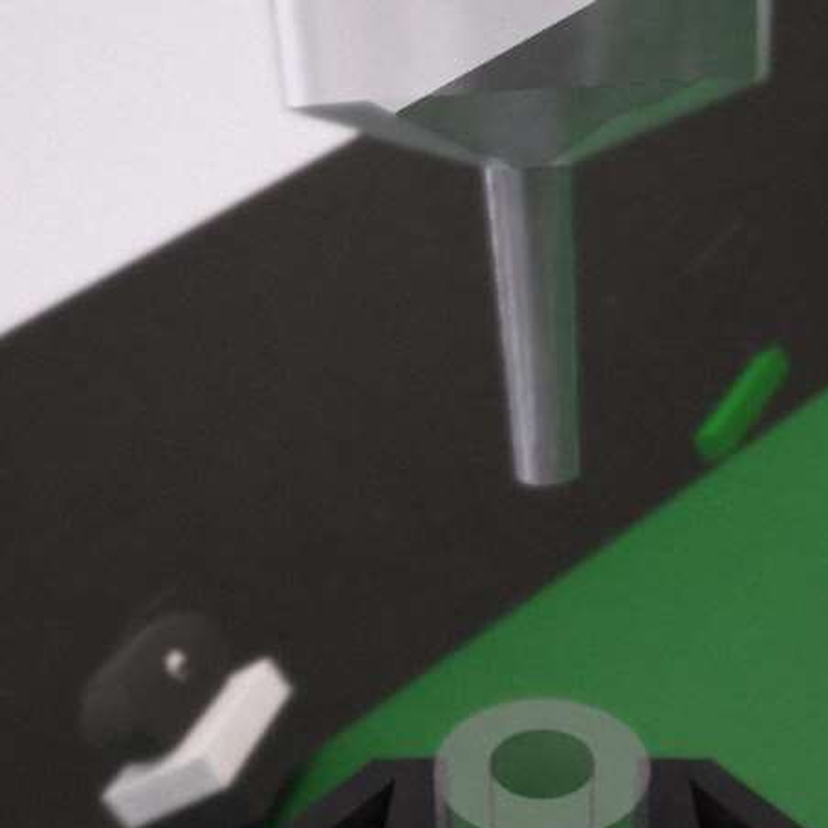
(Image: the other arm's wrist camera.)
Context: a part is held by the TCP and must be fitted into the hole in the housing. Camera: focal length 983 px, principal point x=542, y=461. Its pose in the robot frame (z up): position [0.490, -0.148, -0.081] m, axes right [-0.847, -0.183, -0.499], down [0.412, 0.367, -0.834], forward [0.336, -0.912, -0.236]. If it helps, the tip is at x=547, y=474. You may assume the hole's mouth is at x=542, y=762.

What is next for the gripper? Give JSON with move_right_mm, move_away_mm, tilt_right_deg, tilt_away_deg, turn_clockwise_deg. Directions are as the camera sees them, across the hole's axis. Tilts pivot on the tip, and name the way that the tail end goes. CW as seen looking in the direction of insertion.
{"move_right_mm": -0.3, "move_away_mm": -2.0, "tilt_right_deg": 3, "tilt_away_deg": -2, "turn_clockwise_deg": 0}

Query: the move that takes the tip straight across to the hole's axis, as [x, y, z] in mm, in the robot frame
[-0.1, 2.0, -0.1]

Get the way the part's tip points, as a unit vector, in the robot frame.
[0.45, 0.03, -0.89]

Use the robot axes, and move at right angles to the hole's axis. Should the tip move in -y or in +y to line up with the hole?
+y
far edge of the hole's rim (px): x=542, y=729
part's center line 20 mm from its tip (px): x=520, y=46
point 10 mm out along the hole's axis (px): x=542, y=603
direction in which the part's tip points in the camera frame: [0.06, 0.94, 0.34]
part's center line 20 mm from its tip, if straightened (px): x=548, y=44
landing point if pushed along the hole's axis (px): x=546, y=739
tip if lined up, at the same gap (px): x=542, y=489
